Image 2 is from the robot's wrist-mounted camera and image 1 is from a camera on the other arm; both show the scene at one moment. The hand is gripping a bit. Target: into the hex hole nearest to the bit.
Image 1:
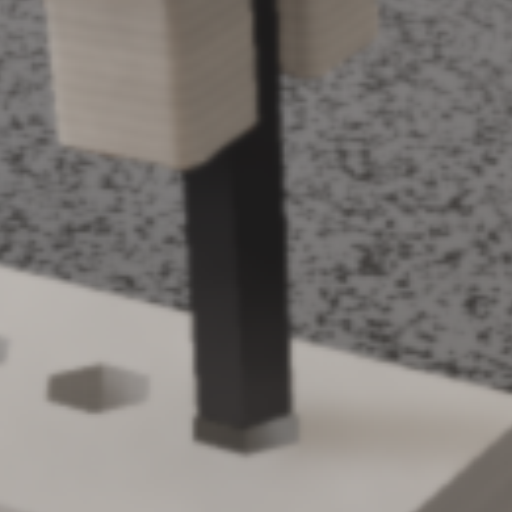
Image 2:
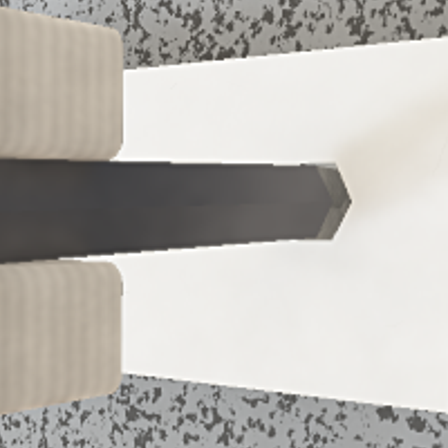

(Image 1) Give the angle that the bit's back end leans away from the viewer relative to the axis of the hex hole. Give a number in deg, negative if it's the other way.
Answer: -5

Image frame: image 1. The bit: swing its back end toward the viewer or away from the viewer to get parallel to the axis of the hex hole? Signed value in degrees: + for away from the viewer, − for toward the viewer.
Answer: 5

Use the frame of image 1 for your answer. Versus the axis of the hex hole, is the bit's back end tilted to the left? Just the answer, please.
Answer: yes

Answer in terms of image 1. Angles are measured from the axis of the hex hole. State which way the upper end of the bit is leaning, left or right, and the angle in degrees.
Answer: Left, 3 degrees
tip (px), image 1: (245, 405)
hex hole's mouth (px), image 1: (246, 428)
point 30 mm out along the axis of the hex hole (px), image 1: (247, 44)
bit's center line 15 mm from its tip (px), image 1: (236, 225)
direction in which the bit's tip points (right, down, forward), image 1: [0.04, 0.86, 0.51]
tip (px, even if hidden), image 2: (303, 201)
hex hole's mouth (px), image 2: (315, 201)
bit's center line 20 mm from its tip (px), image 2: (140, 206)
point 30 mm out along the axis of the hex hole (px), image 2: (52, 171)
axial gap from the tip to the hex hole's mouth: 2 mm
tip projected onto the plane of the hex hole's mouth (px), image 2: (315, 202)
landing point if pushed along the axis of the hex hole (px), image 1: (245, 428)
